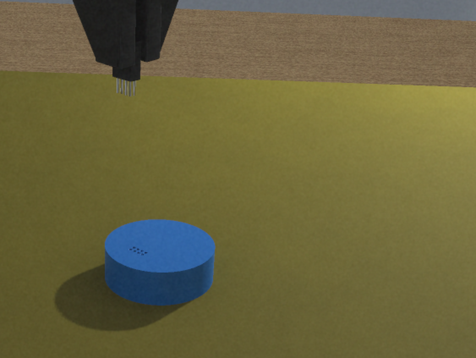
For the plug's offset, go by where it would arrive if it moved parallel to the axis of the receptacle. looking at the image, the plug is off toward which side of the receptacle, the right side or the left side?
the left side

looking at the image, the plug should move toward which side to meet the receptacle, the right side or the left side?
the right side

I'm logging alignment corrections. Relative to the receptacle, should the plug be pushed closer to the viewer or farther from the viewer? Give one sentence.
It should be pushed farther from the viewer.

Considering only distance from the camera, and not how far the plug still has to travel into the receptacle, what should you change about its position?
Move it farther from the camera
